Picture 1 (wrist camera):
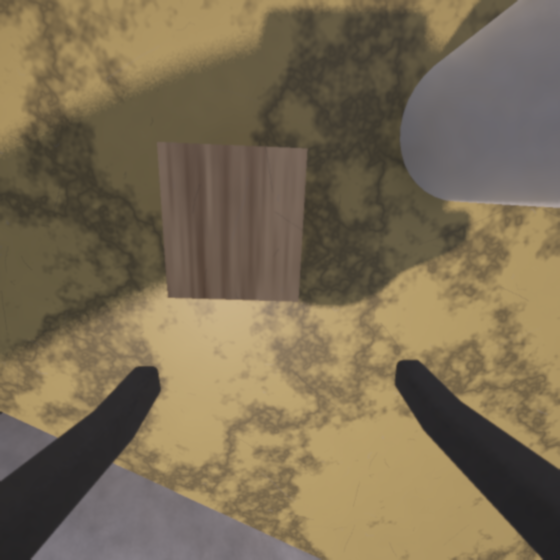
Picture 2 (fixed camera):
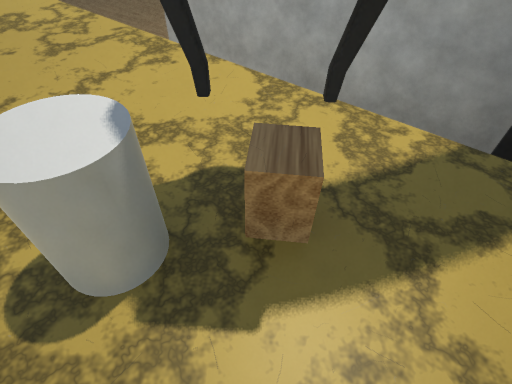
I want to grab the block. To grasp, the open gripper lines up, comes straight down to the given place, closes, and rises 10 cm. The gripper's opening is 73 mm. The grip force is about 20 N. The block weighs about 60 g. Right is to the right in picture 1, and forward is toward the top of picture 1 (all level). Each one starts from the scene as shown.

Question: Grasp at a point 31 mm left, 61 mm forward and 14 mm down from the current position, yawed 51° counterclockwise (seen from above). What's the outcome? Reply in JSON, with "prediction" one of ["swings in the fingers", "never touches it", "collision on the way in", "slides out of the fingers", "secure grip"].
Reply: {"prediction": "slides out of the fingers"}

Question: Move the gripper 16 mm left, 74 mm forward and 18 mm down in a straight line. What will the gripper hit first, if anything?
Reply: Nothing

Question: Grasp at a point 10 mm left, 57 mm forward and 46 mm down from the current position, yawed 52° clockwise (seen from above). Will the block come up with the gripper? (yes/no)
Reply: no

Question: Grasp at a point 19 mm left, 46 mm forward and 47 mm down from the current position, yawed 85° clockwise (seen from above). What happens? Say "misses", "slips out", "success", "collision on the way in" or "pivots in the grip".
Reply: success

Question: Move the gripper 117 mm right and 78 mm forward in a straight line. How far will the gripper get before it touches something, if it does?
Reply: About 115 mm

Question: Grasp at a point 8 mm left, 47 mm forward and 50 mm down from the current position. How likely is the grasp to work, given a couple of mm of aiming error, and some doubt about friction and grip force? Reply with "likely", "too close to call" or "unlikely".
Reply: likely

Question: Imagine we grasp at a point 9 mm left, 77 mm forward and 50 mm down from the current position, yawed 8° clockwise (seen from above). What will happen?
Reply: The fingers miss it, and close on air.

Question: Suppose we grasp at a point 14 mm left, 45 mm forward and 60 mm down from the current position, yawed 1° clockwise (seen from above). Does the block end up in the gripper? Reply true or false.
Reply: true

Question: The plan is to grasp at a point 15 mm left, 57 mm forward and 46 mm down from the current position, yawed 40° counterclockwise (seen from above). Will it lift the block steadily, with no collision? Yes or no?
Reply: No

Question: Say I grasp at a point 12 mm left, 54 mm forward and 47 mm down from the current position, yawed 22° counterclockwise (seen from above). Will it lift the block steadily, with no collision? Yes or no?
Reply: Yes

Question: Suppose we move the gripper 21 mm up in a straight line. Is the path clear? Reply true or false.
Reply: true

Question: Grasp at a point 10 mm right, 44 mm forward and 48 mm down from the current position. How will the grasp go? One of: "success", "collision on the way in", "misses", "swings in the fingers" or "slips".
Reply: collision on the way in

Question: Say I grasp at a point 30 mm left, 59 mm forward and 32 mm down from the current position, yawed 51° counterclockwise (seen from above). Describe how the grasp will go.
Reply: It slips out as the fingers close.

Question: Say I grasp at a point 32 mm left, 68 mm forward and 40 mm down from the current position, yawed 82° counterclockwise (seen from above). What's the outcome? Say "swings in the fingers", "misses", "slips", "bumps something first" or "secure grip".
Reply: bumps something first

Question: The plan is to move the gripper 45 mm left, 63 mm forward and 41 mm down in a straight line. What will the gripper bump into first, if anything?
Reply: The block
